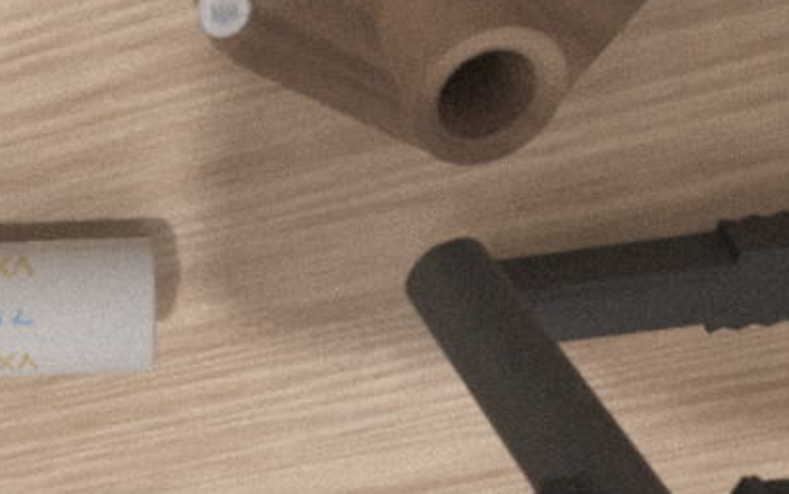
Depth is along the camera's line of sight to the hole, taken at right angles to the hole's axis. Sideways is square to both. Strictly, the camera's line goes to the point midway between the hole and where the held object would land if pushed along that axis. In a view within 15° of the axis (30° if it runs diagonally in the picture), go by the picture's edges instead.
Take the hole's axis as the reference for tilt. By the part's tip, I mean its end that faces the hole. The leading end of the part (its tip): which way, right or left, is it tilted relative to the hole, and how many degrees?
Left, 10.7°
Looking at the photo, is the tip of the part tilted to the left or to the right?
To the left.
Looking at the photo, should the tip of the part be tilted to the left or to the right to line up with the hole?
To the right.
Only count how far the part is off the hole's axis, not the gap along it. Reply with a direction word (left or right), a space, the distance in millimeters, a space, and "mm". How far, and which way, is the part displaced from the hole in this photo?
left 9 mm
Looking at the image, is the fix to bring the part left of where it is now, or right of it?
The fix is to bring it right.
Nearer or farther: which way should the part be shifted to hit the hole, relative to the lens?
Nearer
